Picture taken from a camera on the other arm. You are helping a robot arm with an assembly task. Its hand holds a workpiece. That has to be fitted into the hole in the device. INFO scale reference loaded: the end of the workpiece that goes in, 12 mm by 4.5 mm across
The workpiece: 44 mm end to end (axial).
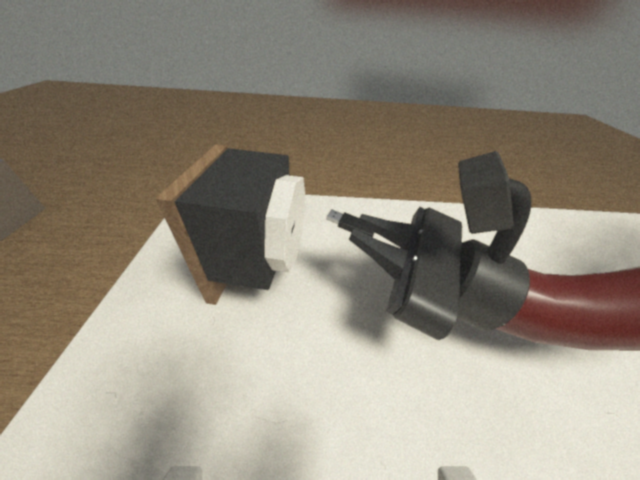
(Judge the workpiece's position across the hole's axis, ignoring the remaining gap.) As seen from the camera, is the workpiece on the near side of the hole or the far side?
far
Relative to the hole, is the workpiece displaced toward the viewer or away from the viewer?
Away from the viewer
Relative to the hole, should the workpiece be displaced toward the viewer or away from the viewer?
Toward the viewer
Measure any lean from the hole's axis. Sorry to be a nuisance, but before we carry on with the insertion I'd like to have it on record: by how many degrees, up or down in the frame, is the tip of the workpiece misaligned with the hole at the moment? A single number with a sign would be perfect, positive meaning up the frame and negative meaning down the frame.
+15°
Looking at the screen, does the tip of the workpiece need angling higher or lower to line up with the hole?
Lower
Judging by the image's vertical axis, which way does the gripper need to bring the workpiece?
Down
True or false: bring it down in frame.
True
